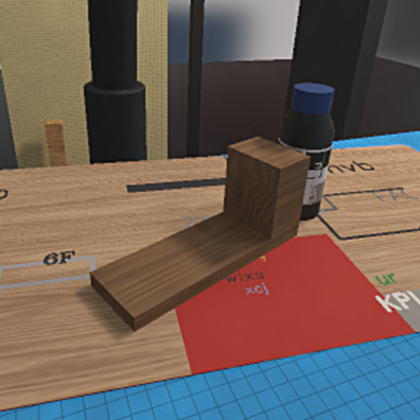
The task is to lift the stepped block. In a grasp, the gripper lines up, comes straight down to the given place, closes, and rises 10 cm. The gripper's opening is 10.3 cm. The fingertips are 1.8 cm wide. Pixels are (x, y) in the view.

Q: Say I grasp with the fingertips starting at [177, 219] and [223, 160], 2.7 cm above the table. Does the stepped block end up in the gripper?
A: No.
